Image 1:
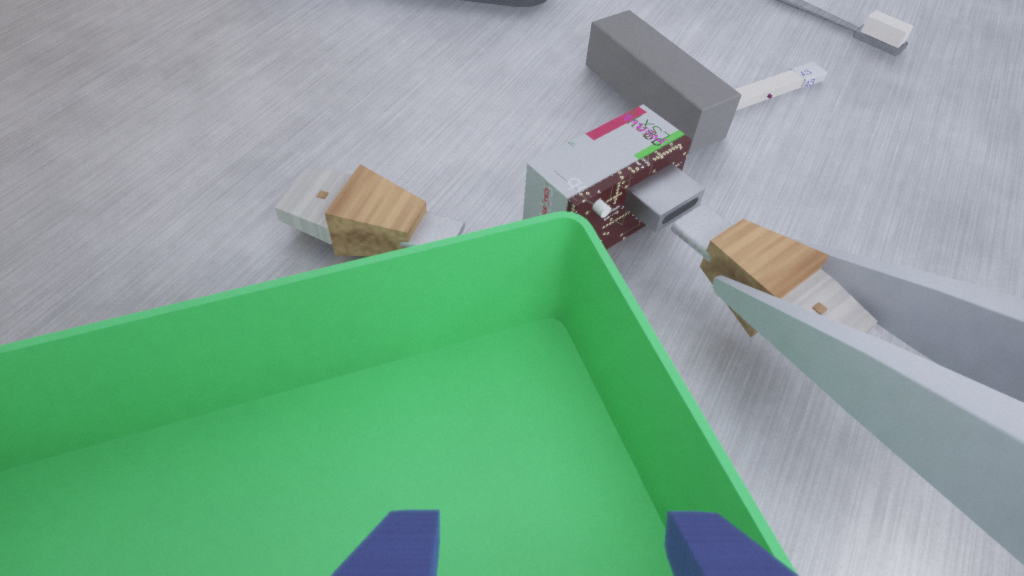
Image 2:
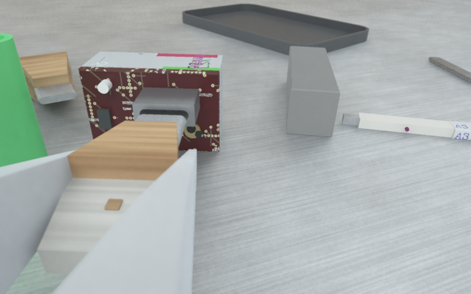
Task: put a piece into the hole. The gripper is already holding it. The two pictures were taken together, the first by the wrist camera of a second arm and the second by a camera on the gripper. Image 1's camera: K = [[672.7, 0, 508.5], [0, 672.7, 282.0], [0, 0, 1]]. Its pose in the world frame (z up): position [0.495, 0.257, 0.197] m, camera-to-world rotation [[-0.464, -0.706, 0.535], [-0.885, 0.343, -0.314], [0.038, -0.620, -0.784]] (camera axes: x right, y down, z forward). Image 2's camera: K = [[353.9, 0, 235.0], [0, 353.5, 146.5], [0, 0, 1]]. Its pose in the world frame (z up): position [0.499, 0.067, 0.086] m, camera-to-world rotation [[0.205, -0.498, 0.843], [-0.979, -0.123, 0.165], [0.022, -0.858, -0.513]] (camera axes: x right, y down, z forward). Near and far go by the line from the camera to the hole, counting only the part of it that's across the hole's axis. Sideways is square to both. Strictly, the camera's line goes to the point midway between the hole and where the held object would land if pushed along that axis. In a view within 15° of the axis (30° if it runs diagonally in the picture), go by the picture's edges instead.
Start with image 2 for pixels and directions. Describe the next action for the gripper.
It's lined up and straight, so push it straight in.

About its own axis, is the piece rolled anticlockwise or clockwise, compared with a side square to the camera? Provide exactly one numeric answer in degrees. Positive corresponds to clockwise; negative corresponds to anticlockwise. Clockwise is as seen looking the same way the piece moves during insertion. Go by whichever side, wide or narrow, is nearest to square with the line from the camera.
-26

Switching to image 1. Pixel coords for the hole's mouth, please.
x=680, y=210

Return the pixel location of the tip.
x=688, y=216

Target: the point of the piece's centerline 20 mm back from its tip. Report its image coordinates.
x=731, y=251

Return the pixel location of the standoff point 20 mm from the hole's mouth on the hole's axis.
x=723, y=244

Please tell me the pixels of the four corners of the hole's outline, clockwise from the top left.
x=663, y=217, x=699, y=195, x=696, y=204, x=661, y=226

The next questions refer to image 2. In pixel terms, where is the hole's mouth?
x=164, y=115

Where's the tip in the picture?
x=162, y=119

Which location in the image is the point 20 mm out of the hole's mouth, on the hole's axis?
x=152, y=141

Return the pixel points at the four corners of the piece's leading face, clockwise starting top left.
x=138, y=114, x=184, y=115, x=185, y=124, x=139, y=123

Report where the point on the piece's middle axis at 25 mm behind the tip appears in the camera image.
x=145, y=154

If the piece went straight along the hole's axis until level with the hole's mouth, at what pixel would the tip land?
x=164, y=115

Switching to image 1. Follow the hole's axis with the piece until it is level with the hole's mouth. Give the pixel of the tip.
x=680, y=210
